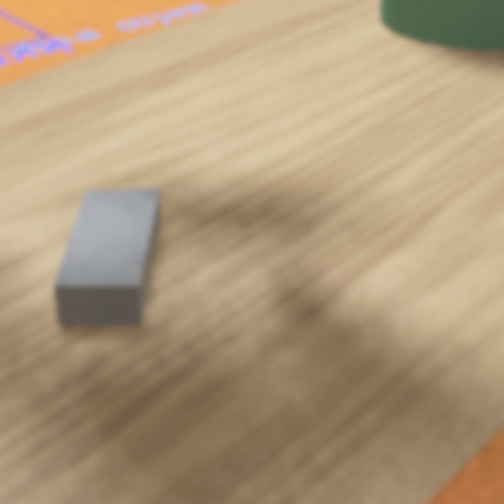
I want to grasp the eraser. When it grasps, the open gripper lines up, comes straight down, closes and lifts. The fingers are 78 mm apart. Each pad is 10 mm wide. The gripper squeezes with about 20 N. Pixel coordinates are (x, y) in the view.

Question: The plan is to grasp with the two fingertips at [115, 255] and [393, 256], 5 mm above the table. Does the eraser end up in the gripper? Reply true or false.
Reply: false
